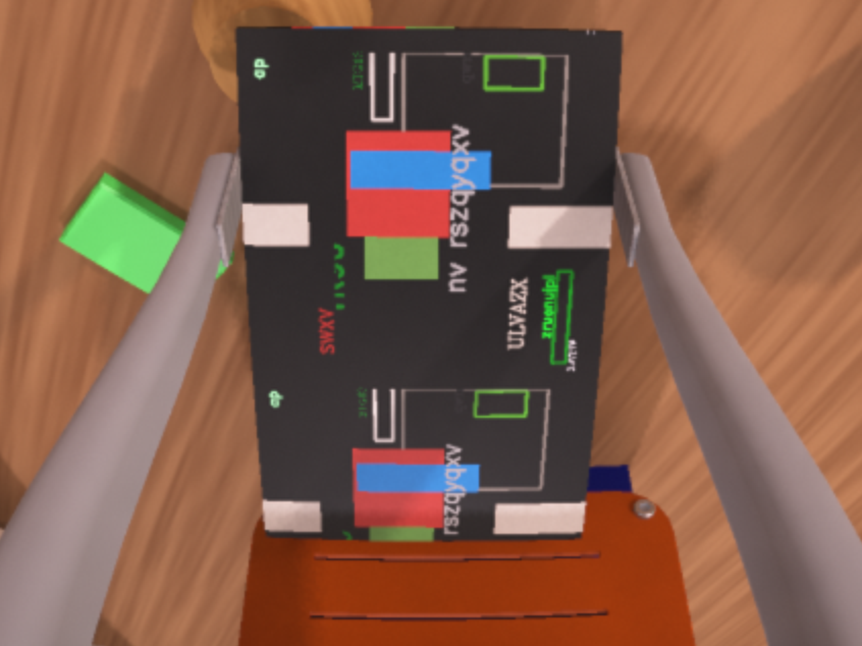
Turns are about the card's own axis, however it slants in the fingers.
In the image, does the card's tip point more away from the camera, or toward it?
away
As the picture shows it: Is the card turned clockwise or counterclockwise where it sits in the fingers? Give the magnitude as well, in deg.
0°
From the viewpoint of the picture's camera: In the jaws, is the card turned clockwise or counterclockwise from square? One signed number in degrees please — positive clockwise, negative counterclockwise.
0
